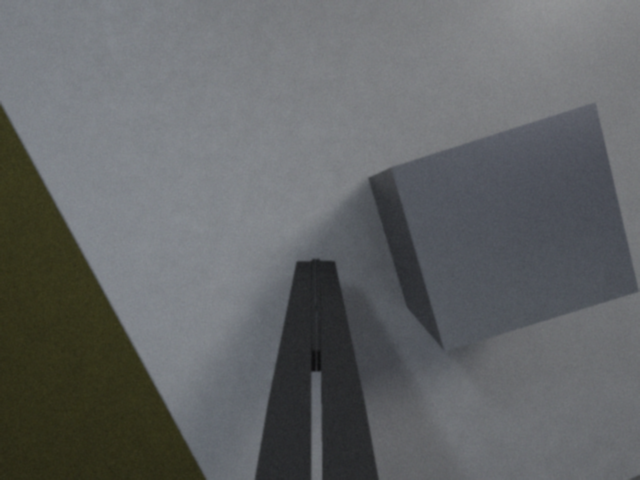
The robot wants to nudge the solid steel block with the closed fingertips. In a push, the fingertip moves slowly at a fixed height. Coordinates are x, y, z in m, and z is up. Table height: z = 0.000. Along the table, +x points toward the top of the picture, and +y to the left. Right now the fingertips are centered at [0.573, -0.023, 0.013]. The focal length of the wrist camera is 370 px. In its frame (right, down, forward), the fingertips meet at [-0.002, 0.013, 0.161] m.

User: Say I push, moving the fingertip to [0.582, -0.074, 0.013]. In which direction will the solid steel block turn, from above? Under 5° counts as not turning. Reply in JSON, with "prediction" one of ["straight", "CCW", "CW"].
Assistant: {"prediction": "CCW"}
